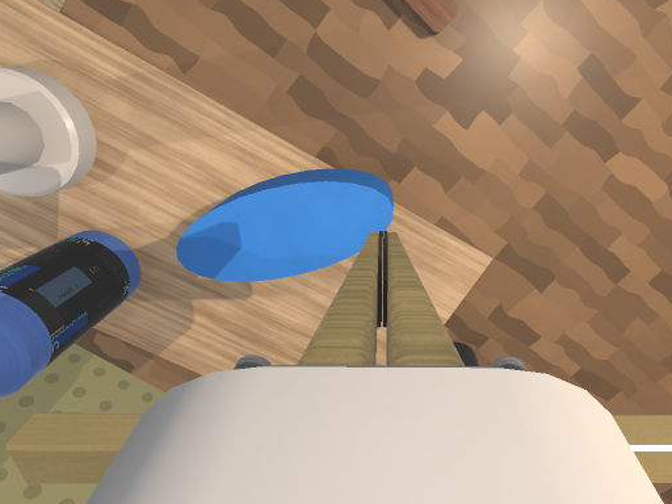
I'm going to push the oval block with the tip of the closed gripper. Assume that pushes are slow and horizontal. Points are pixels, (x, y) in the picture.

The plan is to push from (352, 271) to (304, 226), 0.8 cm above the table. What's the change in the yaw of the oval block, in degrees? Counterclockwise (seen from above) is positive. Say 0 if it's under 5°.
0
